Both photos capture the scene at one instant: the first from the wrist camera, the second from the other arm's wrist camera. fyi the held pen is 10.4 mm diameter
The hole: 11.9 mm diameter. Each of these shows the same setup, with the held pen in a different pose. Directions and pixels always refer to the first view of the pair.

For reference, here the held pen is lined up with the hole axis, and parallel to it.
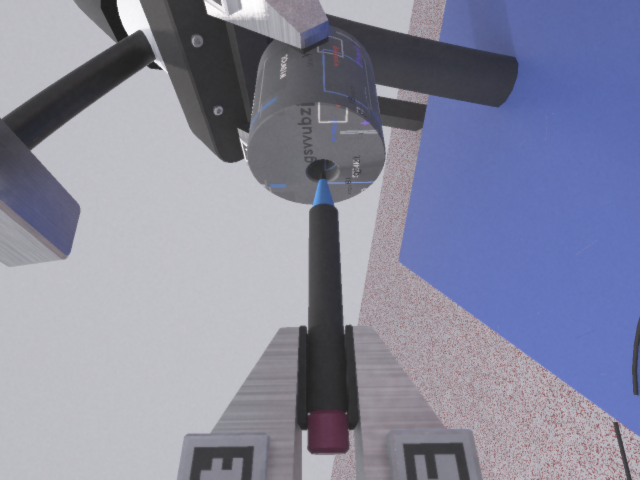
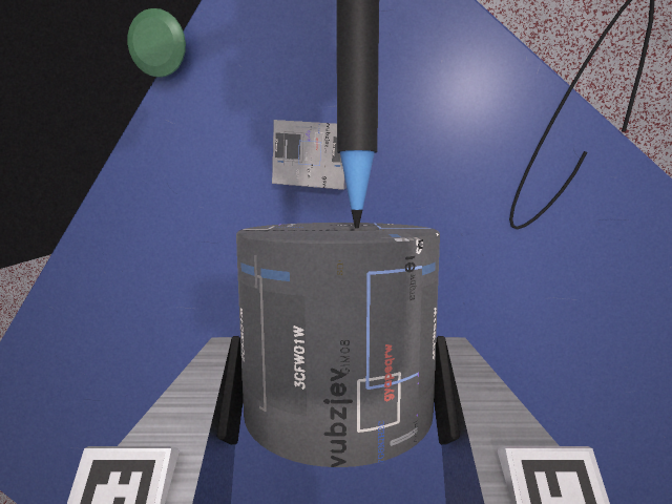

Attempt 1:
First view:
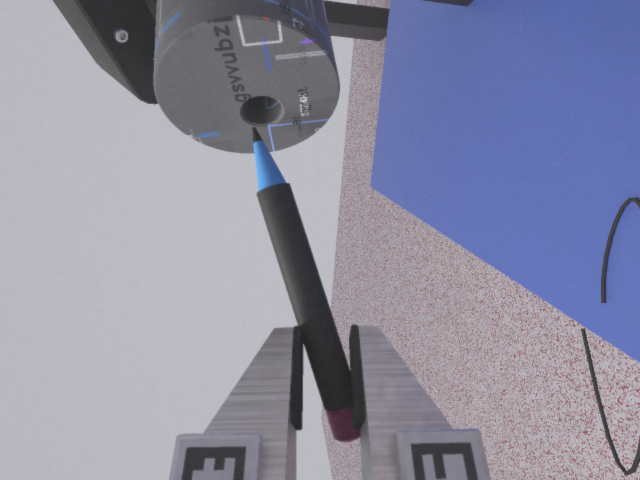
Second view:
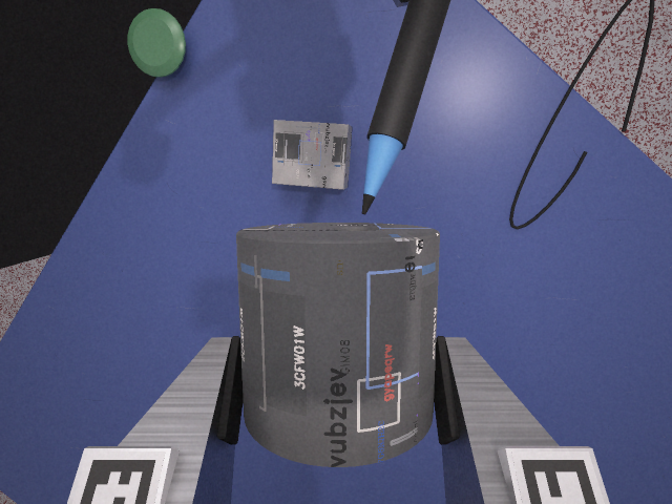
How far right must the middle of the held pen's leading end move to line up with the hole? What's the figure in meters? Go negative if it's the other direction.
0.0030
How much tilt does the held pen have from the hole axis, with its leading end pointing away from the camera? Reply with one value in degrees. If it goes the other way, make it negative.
-17

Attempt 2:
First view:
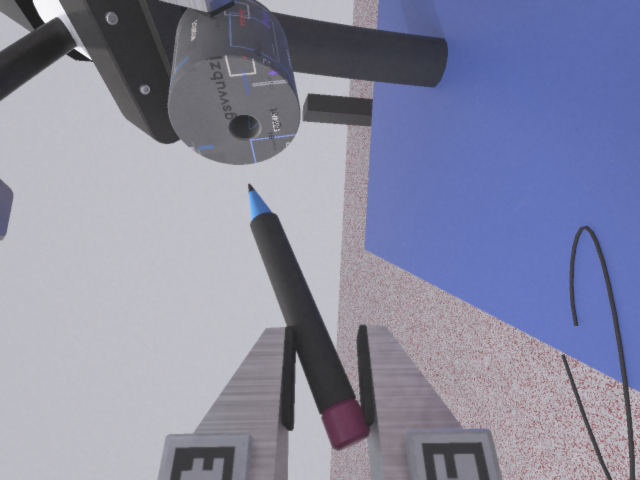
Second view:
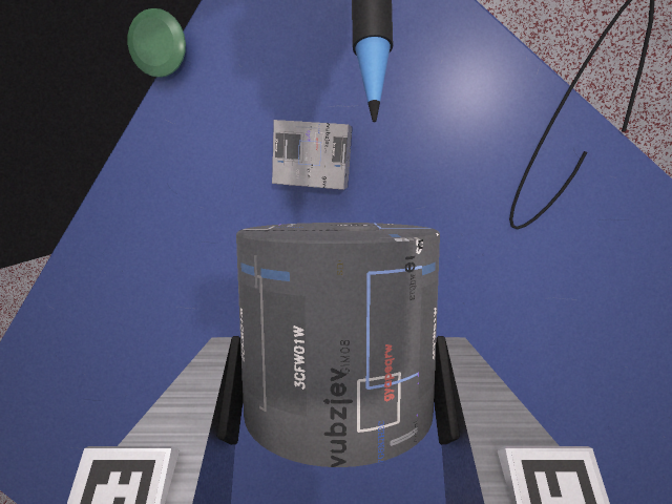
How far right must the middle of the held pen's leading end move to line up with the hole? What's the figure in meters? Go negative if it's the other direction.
-0.0002
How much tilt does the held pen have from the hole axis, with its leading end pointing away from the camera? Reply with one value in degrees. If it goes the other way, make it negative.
3
